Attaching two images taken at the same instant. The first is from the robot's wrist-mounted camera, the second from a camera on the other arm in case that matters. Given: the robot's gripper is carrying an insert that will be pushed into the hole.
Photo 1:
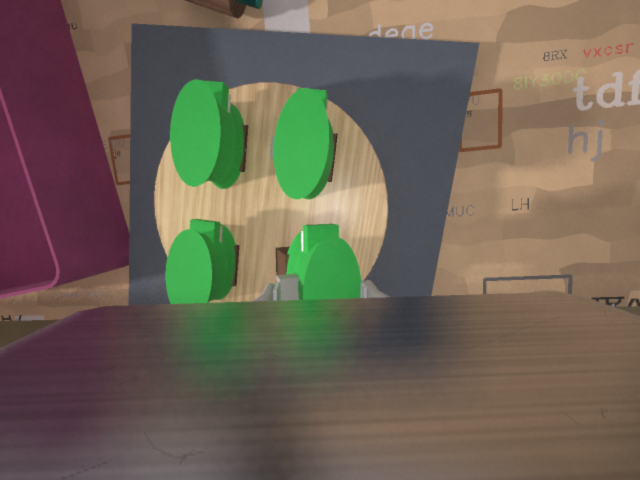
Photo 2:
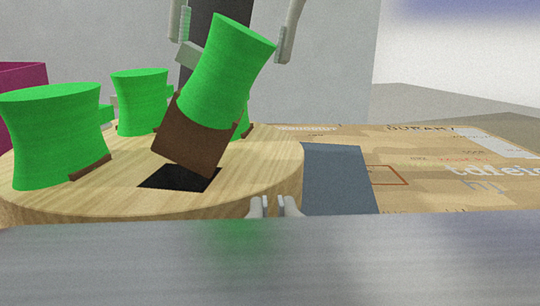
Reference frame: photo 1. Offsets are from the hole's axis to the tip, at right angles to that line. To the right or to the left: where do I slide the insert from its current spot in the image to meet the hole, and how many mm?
To the left, 1.0 mm
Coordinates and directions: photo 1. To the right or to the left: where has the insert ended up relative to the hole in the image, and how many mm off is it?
To the right, 1.0 mm
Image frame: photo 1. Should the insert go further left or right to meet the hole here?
left
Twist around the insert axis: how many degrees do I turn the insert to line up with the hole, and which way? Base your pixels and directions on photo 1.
8°, clockwise
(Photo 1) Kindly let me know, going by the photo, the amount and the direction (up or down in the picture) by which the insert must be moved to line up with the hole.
Down, 7.6 mm
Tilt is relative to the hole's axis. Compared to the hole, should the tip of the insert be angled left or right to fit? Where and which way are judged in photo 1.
Right.
